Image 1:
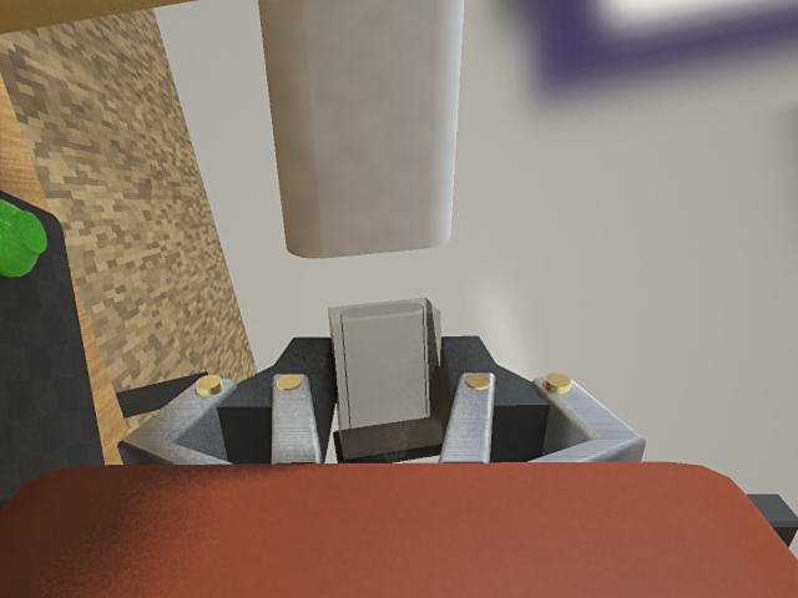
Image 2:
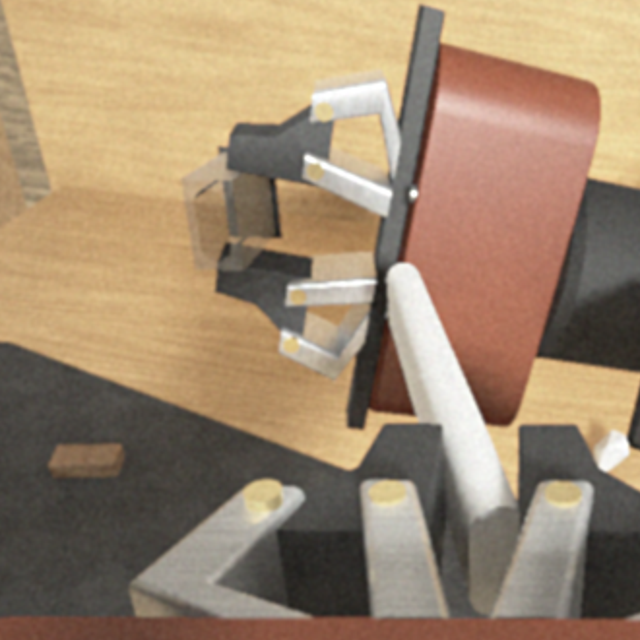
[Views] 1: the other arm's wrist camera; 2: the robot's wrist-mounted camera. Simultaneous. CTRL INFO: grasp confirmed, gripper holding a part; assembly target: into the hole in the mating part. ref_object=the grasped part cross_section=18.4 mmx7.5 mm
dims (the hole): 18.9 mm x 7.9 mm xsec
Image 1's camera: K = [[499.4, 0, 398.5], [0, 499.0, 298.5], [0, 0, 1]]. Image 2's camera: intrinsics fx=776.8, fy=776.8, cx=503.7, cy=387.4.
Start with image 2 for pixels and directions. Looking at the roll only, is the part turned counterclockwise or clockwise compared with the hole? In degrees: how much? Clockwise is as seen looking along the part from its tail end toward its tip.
Counterclockwise, 2 degrees

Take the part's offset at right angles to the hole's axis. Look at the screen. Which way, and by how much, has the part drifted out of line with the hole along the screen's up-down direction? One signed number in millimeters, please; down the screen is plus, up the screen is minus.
+11.1 mm

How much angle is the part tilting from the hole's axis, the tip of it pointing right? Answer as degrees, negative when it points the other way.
-14

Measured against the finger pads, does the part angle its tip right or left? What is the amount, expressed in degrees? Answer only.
Left, 14 degrees

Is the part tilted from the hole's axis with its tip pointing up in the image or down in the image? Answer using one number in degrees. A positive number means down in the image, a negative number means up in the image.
-1

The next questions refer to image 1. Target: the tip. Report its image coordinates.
(370, 240)

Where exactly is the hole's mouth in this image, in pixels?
(382, 309)

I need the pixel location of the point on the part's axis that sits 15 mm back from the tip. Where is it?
(366, 96)

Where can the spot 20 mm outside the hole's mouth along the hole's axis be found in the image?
(377, 220)

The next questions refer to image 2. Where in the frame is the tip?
(404, 300)

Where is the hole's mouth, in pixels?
(212, 226)

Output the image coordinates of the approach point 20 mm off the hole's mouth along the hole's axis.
(184, 250)

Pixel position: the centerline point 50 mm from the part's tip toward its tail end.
(440, 402)

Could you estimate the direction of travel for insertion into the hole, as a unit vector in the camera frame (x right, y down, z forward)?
[0.00, -0.47, 0.88]

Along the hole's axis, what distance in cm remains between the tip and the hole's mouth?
2.37 cm

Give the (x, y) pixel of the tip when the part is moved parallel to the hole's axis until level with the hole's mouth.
(414, 267)

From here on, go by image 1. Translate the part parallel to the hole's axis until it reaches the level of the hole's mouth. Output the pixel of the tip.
(382, 429)

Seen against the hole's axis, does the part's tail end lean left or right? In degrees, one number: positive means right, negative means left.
2

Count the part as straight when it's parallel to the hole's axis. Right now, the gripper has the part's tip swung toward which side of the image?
Left
